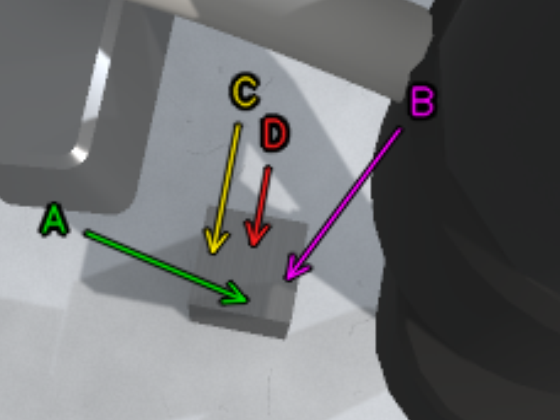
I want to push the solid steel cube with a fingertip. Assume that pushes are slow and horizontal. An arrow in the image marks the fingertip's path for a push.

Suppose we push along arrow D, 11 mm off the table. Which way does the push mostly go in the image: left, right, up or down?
down

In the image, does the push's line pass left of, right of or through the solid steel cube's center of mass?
Through it

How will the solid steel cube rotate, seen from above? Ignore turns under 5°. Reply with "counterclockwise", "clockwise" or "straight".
straight
